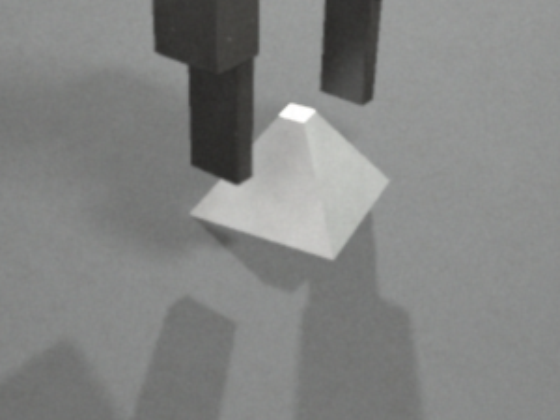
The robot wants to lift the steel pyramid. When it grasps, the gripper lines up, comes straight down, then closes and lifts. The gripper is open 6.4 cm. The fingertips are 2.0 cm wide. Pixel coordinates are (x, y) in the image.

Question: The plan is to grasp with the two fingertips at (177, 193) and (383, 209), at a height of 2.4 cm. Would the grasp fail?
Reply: Yes.
